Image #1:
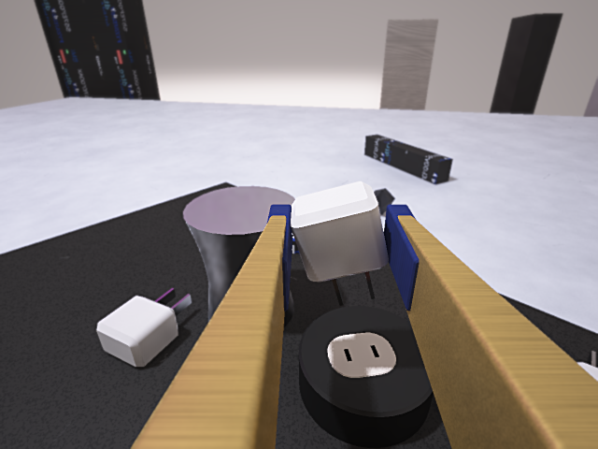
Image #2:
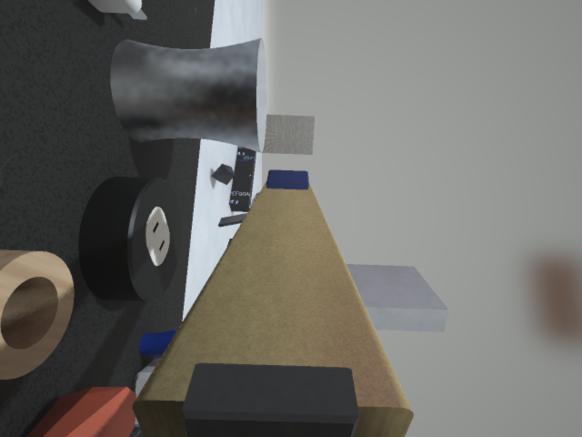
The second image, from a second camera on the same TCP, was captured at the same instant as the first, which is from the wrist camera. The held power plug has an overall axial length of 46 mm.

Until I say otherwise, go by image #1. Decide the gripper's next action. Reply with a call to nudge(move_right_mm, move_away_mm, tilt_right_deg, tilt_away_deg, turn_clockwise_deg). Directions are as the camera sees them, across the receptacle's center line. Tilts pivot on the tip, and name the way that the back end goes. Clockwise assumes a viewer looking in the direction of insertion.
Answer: nudge(4.3, 2.9, 15, 5, -10)
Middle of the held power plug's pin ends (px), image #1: (356, 297)
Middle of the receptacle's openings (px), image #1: (361, 353)
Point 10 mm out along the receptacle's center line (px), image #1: (363, 336)
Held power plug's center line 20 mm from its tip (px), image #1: (345, 258)
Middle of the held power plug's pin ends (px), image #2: (224, 233)
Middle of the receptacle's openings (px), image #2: (159, 236)
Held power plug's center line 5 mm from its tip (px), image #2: (233, 231)
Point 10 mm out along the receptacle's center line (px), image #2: (178, 237)
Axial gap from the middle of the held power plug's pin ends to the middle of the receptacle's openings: 34 mm
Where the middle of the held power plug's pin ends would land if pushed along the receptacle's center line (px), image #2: (155, 230)
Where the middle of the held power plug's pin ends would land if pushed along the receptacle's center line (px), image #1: (351, 356)
